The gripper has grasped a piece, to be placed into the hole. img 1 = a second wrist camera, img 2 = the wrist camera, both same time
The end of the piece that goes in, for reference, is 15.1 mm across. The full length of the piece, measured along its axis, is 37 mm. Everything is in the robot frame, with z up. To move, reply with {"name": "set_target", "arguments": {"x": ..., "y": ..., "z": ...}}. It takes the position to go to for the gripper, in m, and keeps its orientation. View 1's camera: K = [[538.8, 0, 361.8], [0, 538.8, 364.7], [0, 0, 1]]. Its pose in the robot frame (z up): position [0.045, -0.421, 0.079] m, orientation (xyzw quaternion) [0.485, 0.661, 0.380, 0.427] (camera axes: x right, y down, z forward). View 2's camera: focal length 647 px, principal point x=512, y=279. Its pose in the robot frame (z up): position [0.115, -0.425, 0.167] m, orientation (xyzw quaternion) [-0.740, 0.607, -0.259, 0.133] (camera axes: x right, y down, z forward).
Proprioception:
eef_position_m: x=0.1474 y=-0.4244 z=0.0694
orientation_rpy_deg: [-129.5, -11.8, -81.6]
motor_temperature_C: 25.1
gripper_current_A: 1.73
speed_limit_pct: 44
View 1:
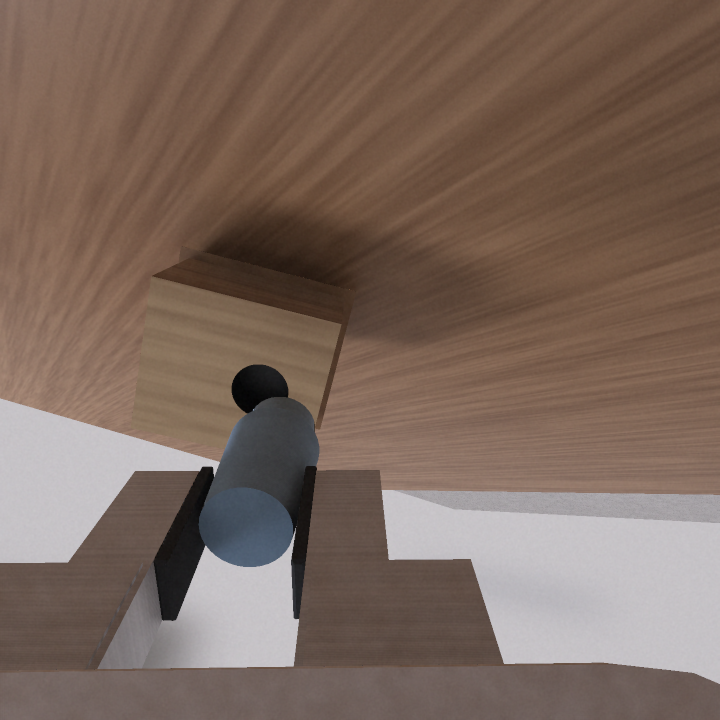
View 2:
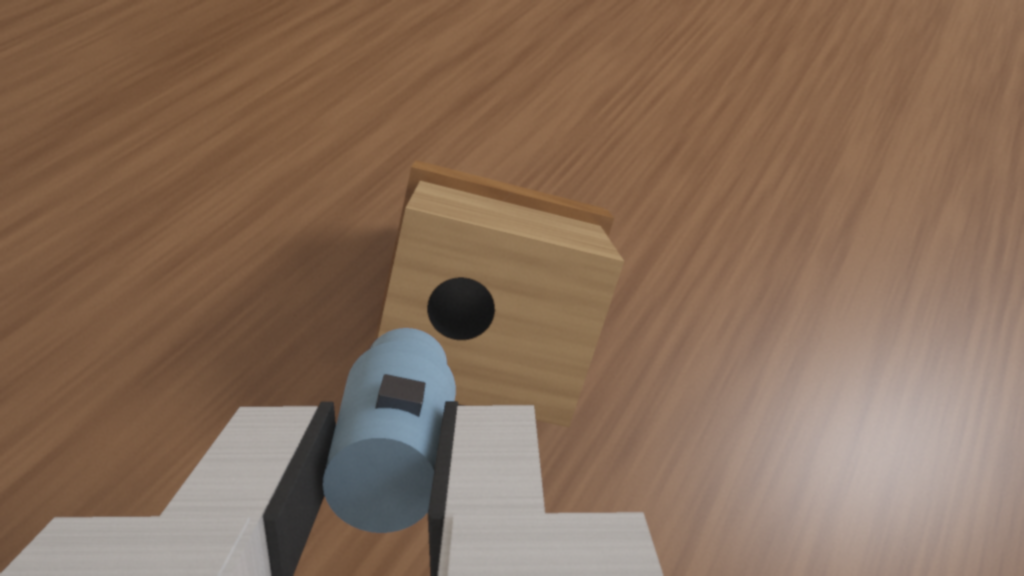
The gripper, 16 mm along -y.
{"name": "set_target", "arguments": {"x": 0.1474, "y": -0.4404, "z": 0.0694}}
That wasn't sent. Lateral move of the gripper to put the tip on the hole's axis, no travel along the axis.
{"name": "set_target", "arguments": {"x": 0.1496, "y": -0.4331, "z": 0.0722}}
